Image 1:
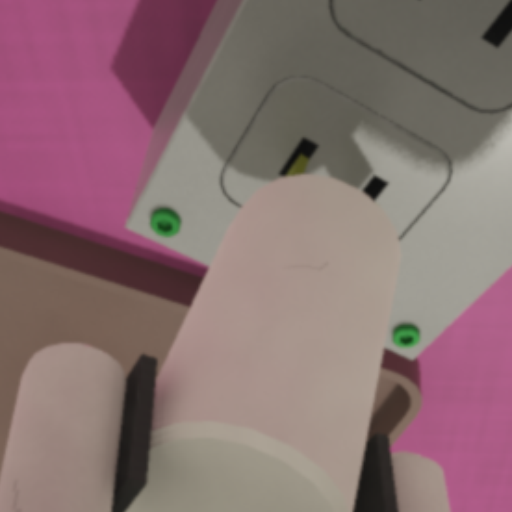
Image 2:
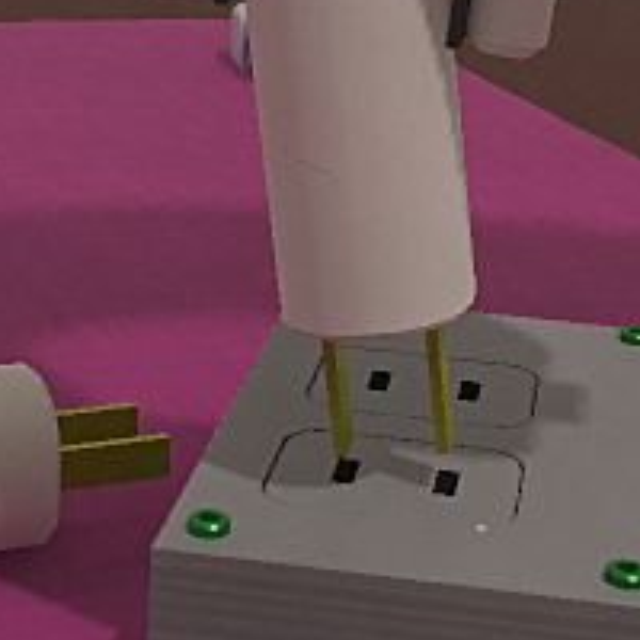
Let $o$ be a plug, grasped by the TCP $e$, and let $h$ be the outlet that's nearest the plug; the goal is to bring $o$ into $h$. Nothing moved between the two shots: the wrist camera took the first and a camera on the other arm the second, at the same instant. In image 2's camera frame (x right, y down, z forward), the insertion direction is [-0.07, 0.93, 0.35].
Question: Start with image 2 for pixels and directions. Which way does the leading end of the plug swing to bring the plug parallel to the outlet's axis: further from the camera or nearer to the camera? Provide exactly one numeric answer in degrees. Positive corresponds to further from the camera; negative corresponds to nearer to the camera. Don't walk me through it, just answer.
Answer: +2.8
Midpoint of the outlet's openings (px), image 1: (333, 178)
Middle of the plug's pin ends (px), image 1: (329, 194)
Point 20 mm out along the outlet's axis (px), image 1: (329, 262)
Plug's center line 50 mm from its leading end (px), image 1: (256, 416)
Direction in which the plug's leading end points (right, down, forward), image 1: [0.23, -0.68, 0.70]
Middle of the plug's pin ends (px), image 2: (394, 448)
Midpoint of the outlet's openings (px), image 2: (395, 476)
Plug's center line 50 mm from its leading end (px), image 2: (353, 47)
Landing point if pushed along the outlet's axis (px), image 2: (392, 477)
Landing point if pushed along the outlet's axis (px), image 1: (330, 178)
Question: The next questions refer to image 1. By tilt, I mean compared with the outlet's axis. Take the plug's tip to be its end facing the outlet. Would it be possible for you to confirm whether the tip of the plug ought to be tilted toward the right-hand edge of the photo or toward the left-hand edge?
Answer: It ought to be tilted toward the left-hand edge.
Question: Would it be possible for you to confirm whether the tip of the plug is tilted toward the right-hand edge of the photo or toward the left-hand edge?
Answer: It is tilted toward the right-hand edge.
